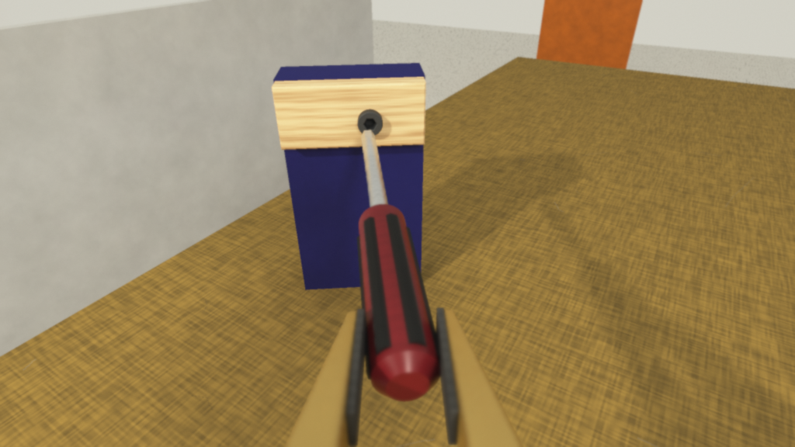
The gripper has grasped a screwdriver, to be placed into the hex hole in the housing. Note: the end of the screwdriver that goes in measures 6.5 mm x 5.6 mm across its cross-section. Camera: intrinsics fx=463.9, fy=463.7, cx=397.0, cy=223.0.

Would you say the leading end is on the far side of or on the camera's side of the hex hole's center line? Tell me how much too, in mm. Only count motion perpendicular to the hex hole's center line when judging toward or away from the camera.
3 mm to the camera's side
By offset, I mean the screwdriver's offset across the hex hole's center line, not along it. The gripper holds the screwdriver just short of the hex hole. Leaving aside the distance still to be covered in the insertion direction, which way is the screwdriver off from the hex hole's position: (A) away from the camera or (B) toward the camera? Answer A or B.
B
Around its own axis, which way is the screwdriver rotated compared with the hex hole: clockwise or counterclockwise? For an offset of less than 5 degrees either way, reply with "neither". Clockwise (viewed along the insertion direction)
neither
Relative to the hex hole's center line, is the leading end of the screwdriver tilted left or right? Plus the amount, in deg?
3 degrees left
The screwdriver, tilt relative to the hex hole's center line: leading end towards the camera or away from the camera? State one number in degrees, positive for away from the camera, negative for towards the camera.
0
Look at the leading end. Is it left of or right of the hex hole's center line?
left
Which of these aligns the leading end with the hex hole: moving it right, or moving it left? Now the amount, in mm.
1 mm right
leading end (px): [367, 135]
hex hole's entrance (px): [370, 124]
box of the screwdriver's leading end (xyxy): [361, 129, 374, 141]
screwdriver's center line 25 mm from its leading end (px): [371, 157]
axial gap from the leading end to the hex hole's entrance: 23 mm
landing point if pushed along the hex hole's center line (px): [367, 119]
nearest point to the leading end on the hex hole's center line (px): [371, 141]
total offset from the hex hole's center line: 3 mm
